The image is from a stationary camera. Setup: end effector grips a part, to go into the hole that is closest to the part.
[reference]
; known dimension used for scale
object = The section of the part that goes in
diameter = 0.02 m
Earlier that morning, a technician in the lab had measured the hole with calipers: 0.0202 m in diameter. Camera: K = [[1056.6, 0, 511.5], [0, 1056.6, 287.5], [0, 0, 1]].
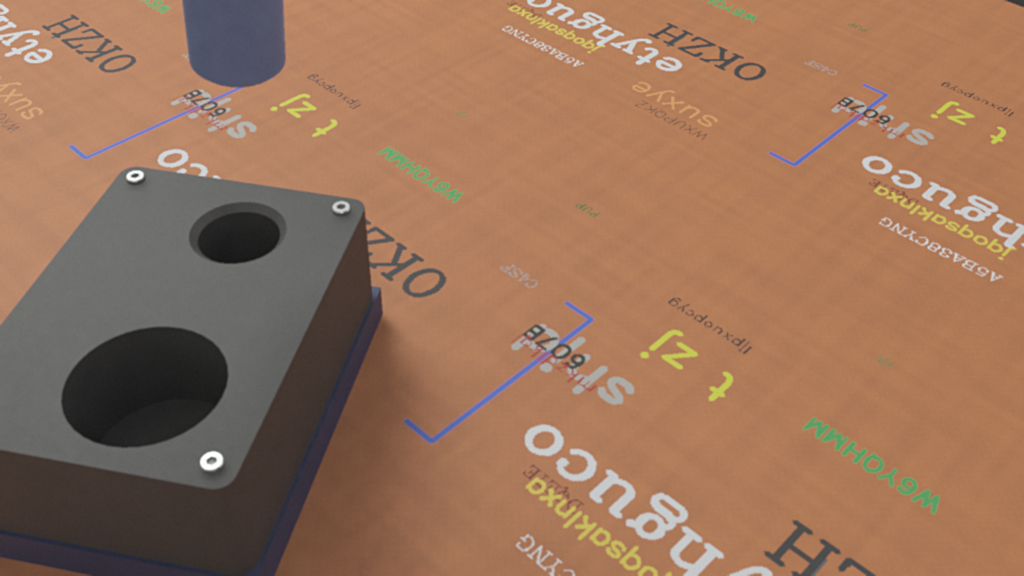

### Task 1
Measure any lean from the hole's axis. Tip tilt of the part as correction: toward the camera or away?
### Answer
As correction, the tip should be tilted 4.8° toward the camera.
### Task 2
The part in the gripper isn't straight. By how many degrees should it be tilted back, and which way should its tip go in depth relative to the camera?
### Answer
4.8°, tip toward the camera
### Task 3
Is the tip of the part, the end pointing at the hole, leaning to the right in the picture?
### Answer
No
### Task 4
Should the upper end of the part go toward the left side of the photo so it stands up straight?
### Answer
Yes
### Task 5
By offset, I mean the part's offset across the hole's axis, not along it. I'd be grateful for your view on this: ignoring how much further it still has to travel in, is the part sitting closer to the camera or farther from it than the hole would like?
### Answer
closer
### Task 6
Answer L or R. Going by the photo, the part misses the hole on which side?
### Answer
R
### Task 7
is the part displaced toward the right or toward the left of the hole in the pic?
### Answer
toward the right
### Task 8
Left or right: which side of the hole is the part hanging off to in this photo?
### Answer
right
